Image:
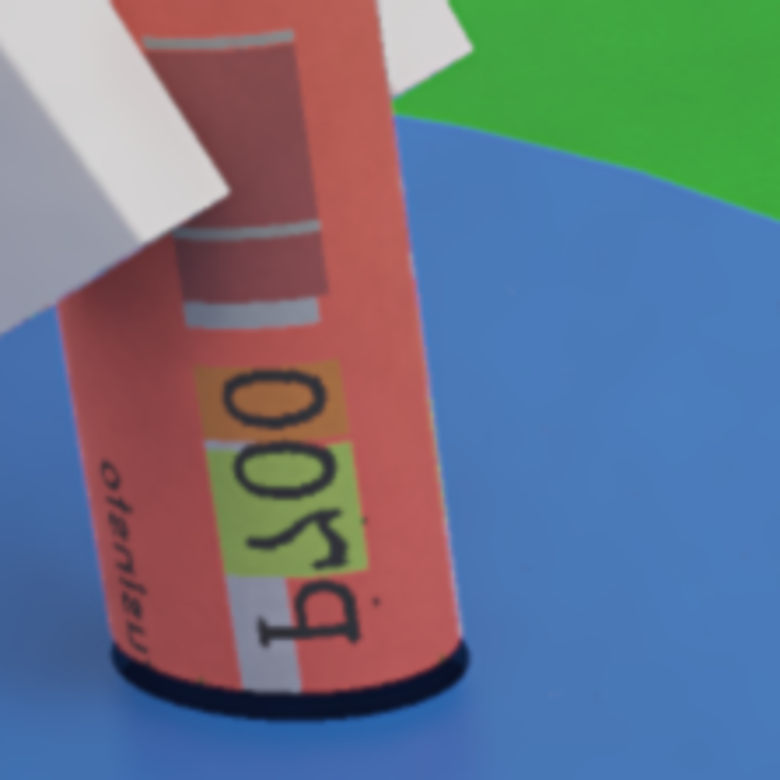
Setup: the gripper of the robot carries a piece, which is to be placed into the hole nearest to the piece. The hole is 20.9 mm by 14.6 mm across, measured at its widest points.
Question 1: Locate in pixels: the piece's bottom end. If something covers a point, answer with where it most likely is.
[284, 627]
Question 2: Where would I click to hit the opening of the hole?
[289, 654]
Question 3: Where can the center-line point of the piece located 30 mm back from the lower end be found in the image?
[203, 87]
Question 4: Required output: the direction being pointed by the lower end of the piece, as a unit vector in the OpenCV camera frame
[0.06, 0.88, 0.48]
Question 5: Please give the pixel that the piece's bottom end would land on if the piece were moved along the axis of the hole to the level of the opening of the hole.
[289, 655]
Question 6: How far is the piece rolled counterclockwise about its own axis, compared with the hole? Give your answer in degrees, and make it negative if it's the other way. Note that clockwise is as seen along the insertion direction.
0
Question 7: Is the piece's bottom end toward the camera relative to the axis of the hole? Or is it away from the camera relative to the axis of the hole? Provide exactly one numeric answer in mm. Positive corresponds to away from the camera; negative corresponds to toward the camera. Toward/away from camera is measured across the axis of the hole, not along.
0
